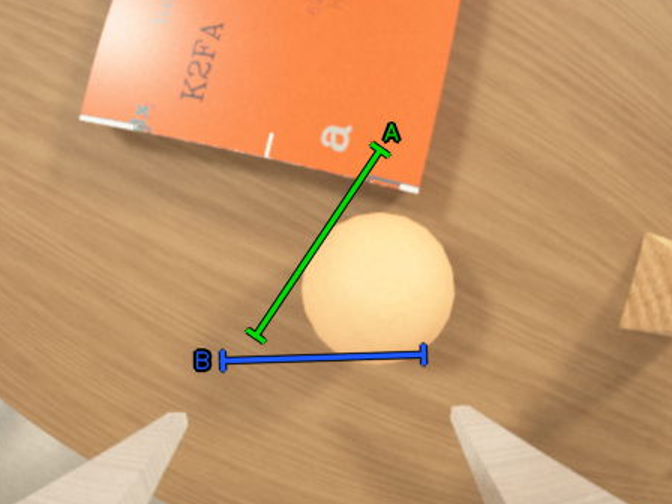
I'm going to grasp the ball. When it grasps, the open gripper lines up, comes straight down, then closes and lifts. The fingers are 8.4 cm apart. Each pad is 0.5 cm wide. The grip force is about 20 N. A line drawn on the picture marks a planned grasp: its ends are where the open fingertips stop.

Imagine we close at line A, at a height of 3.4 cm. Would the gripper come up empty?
Yes
